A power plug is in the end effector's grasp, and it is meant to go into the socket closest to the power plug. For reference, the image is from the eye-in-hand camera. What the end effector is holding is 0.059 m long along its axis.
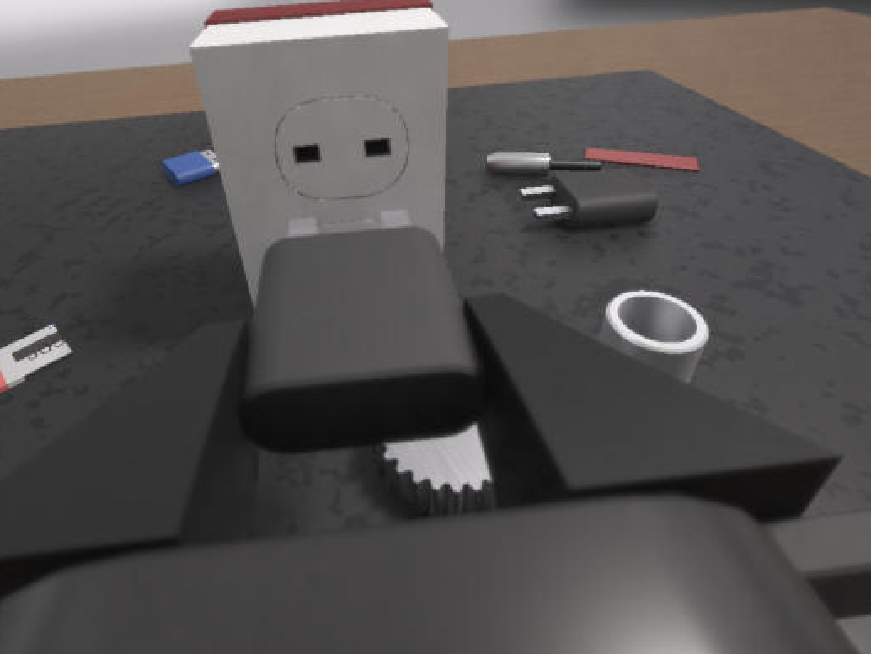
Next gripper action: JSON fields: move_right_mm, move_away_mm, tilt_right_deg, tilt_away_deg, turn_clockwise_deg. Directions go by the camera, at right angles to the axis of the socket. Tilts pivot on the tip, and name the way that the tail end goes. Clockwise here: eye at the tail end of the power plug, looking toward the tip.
{"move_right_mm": 0.0, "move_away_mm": -0.4, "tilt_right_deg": 0, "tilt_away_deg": 0, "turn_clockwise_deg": 0}

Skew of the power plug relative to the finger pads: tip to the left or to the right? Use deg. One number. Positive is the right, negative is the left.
0

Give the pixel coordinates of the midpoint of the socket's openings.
(342, 151)

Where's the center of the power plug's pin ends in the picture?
(348, 220)

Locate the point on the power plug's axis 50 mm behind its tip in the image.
(362, 372)

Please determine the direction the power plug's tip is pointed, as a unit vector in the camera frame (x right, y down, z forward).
[-0.08, -0.57, 0.81]

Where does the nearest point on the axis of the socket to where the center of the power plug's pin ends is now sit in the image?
(348, 219)

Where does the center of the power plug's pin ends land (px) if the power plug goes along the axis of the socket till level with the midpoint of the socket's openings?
(342, 152)

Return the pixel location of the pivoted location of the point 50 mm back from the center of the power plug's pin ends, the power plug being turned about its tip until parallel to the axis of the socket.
(362, 372)
